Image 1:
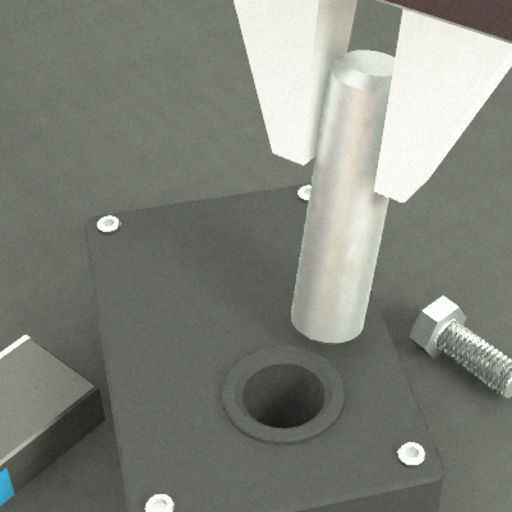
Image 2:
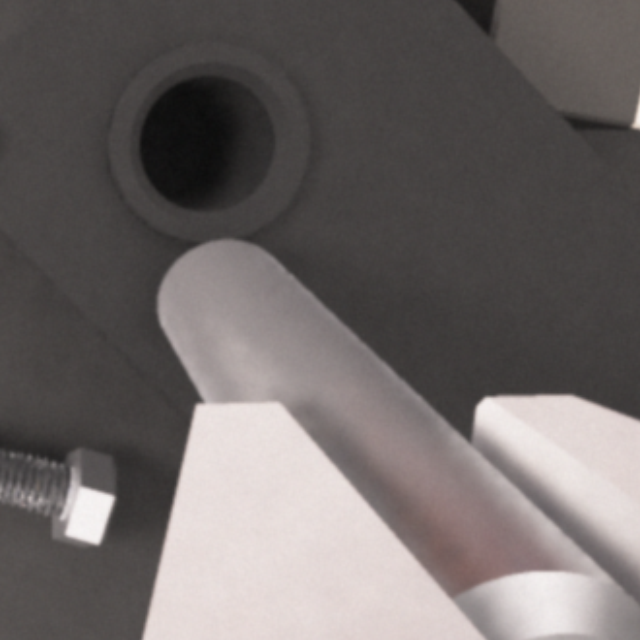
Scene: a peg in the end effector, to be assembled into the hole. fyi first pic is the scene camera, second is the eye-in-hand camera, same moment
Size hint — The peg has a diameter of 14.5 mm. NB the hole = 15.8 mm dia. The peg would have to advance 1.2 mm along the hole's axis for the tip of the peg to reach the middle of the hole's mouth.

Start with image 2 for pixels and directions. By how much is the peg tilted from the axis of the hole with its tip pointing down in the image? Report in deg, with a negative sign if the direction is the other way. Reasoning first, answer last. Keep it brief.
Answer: Tip at (217, 294)
50 mm back along its center line: (466, 613)
If it were straight, that would be at (505, 450)
The difference has a component of 173.0 px down in the image
At about 16.93 px/mm, that's 173.0 / 16.93 = 10.2 mm
Its back end leans asin(10.2 / 50) = 12° that way, so its tip points up in the image
=> -12
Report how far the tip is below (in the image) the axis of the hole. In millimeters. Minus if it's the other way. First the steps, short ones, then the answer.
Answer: Tip at (217, 294), hole at (211, 144)
Gap along the axis ≈ 1.2 mm
Pushed straight in, it lands at (213, 292)
Its miss has a component of 141.5 px down in the image
Scale that way ≈ 8.74 px/mm
Offset = 141.5 / 8.74 = 16.2 mm
=> 16.2
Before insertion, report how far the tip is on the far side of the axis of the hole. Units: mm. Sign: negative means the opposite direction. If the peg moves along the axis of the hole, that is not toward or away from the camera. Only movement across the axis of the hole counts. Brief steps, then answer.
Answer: Image 2: tip at (217, 294), hole at (211, 144)
Image 1: tip at (325, 327), hole at (283, 390)
Let g be the gap along the axis, d the offset away from image 2's camera, and s the offset downward in image 2
s ≈ 16.2 mm
In image 2 it looks 1.4 mm out along the axis: 0.31 g + 0.92 d - 0.24 s = 1.4
In image 1 it looks 12.2 mm out along the axis: 0.64 g + 0.57 d + 0.52 s = 12.2
Solving: g = 1.1 mm, d = 5.4 mm
=> 5.4
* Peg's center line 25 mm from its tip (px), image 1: (344, 221)
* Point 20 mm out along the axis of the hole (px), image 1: (283, 317)
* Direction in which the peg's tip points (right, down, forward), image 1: [-0.14, 0.83, 0.54]
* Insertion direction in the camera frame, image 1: [-0.02, 0.74, 0.68]
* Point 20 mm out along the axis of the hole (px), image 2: (281, 145)
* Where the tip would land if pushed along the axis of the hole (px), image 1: (325, 332)
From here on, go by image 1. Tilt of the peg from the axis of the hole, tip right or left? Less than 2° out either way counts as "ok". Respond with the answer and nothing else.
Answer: Left
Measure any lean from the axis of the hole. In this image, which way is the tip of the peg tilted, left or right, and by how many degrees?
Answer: Left, 7 degrees
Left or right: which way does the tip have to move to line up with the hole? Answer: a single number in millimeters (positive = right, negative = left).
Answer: -8.0
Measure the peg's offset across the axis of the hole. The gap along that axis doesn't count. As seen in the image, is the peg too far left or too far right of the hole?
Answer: Too far right
